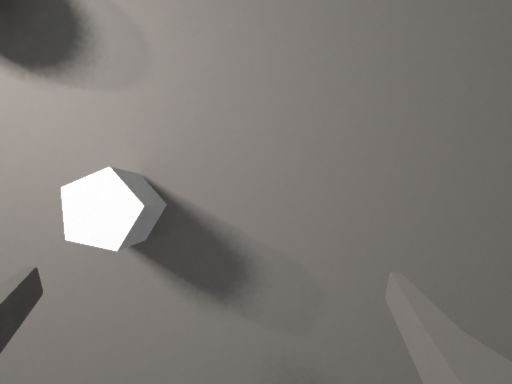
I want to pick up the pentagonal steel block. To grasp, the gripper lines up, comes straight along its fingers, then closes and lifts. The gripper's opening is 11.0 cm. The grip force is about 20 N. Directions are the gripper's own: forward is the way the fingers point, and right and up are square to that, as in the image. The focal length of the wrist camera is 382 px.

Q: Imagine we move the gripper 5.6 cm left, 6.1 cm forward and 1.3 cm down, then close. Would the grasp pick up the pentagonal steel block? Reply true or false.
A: true
